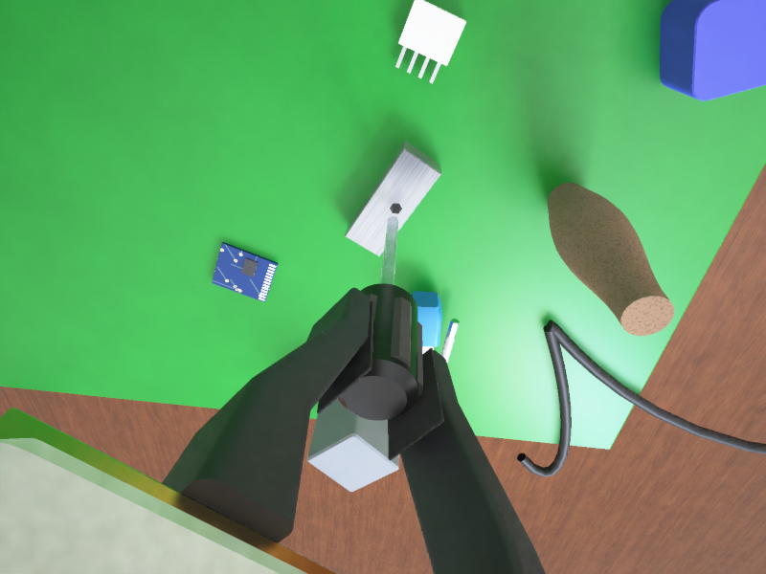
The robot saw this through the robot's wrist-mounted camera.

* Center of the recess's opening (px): x=395, y=208
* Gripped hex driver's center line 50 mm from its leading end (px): x=387, y=278
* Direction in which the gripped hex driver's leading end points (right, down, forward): [0.07, -0.55, 0.83]
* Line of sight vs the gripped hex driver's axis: 25 deg
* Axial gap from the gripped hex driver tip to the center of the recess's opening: 6.5 mm
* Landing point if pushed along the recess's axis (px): x=393, y=214
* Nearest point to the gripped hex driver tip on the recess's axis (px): x=395, y=214
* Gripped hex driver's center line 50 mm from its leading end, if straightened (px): x=387, y=278
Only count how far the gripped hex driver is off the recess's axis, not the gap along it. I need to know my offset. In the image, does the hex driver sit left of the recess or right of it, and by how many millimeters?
Left of it, 0.7 mm
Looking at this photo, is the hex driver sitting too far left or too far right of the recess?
It's sitting too far left.
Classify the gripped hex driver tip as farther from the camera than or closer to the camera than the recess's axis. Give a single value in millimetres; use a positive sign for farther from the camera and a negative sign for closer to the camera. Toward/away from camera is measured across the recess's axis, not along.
+3.1
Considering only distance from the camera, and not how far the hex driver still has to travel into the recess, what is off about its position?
It is too far from the camera
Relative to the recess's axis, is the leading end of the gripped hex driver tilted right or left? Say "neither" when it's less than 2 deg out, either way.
neither
